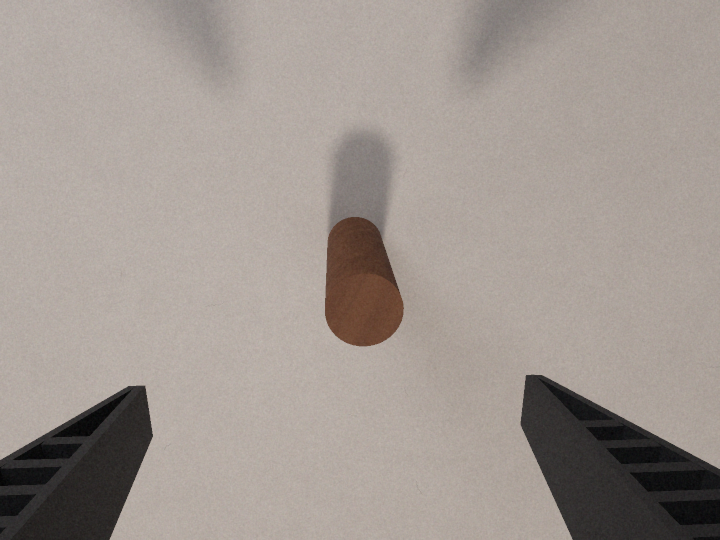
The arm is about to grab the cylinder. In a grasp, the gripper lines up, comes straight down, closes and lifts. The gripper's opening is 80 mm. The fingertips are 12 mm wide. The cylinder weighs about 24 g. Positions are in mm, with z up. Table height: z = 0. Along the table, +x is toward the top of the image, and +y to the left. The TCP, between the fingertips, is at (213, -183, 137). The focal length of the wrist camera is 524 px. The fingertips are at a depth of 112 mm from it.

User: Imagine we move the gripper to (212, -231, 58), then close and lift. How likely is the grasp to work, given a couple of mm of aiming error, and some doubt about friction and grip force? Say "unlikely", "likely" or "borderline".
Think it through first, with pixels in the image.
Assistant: Open fingertips: (359, 284) and (578, 280)
Their height above the table: 58 mm
Way in: a finger hits the cylinder at (351, 324).
Answer: unlikely

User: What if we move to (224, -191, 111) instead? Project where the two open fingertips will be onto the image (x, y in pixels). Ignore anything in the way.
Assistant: (209, 314) and (522, 307)

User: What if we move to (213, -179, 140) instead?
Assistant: (124, 421) and (510, 410)

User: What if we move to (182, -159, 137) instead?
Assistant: (62, 532) and (411, 519)
